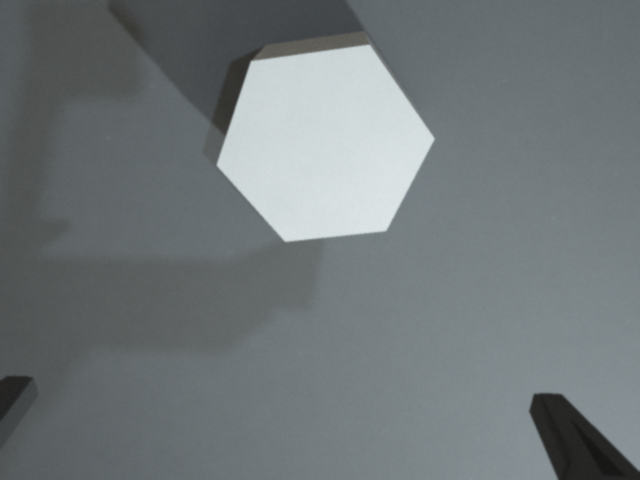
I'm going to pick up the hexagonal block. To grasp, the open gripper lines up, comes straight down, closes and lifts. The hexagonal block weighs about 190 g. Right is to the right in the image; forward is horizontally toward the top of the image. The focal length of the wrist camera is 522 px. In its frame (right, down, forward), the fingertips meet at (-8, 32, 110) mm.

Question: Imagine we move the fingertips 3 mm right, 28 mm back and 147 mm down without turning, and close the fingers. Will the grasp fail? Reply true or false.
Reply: true

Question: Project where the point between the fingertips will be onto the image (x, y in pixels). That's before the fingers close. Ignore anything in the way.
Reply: (318, 216)

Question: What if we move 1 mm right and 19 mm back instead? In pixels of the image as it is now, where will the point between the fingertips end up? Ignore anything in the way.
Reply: (289, 455)

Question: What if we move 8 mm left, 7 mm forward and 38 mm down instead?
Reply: (263, 269)

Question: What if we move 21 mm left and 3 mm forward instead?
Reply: (180, 378)
